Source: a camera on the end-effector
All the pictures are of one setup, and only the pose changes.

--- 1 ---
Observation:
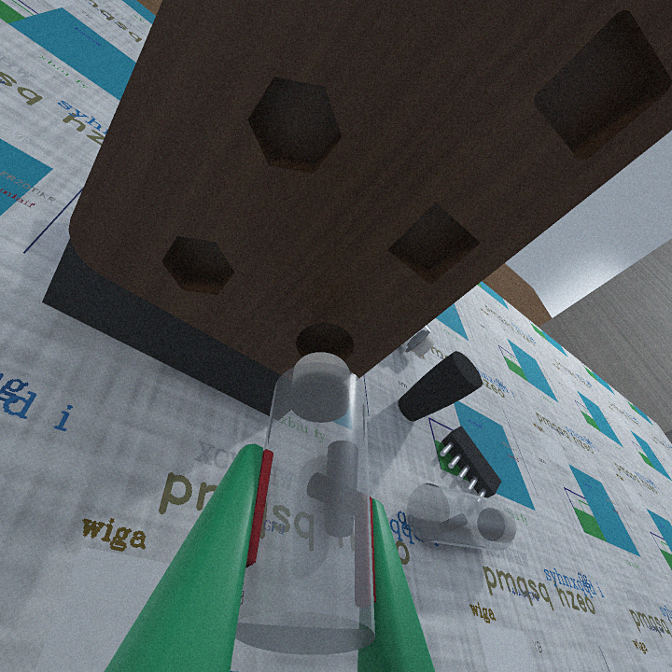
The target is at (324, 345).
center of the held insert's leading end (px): (321, 371)
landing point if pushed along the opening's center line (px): (323, 340)
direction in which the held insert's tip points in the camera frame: [0.02, -0.65, 0.76]

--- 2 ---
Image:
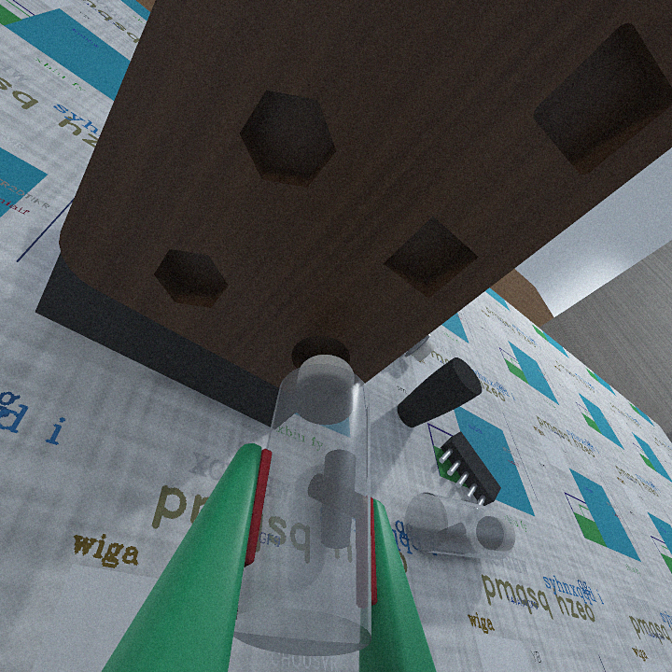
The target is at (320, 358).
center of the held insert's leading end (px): (326, 374)
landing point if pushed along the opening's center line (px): (327, 351)
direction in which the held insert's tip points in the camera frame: [0.06, -0.63, 0.77]

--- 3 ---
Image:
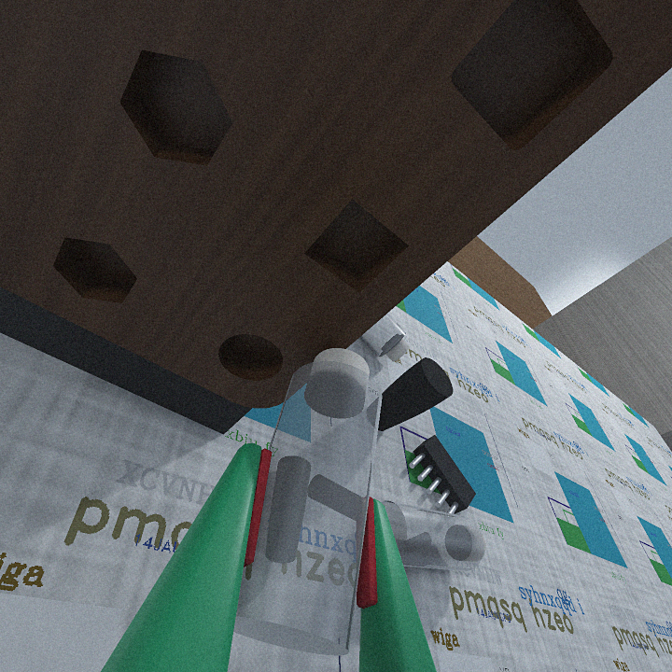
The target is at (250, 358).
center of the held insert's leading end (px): (341, 366)
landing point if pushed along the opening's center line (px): (341, 362)
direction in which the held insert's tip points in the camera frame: [0.18, -0.70, 0.69]

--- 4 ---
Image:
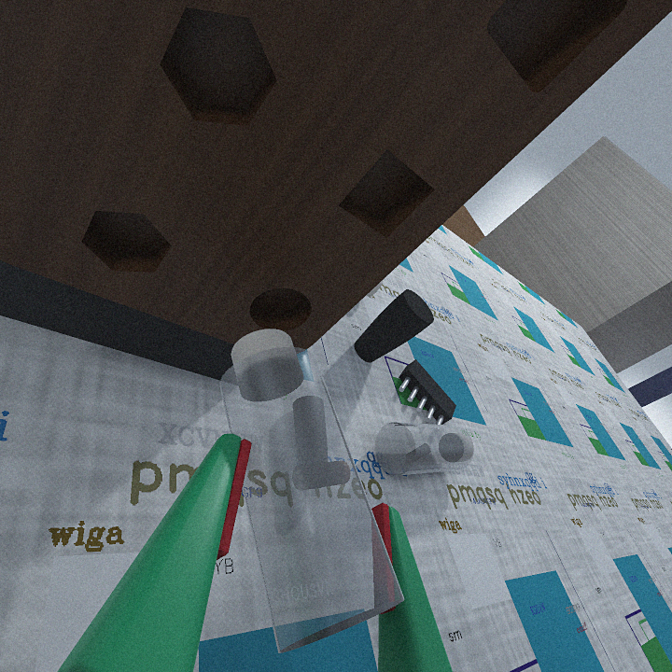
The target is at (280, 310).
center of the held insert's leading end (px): (261, 346)
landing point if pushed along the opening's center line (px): (259, 300)
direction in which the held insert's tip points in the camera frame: [-0.33, -0.80, 0.50]

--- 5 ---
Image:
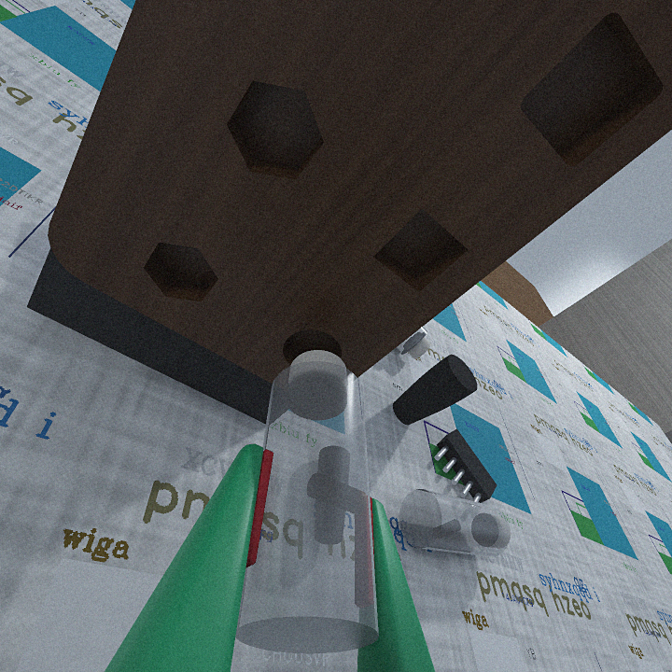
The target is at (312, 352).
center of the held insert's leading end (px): (318, 369)
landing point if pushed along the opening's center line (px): (320, 344)
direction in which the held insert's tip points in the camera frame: [0.00, -0.67, 0.74]

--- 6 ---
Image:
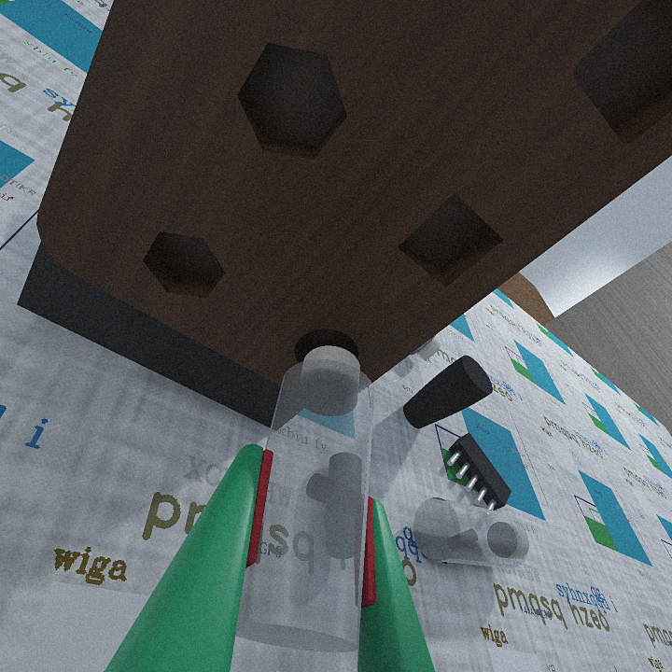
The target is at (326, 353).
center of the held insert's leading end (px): (332, 364)
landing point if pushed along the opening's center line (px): (332, 356)
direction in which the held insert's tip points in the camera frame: [0.11, -0.72, 0.69]

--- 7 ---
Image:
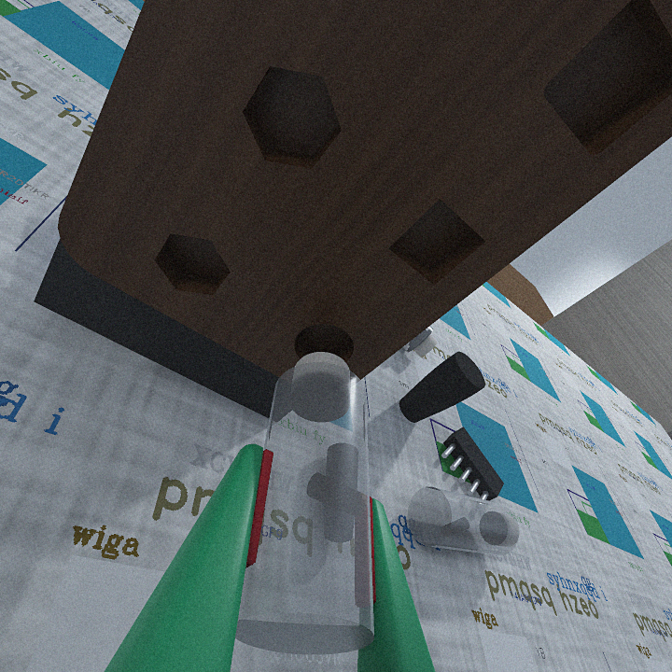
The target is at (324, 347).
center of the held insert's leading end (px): (322, 371)
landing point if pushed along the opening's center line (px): (324, 347)
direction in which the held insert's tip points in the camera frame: [0.03, -0.65, 0.76]

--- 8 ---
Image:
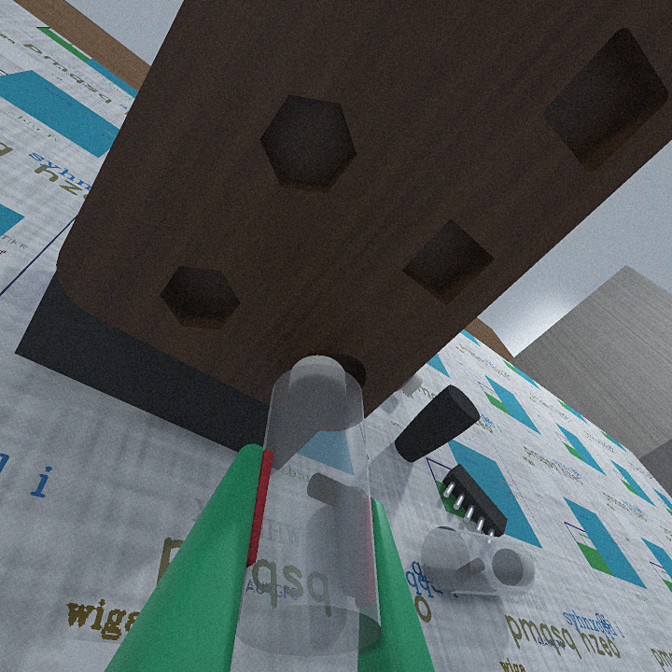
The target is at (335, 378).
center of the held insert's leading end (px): (318, 375)
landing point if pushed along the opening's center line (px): (317, 373)
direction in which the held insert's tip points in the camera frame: [-0.01, -0.61, 0.79]
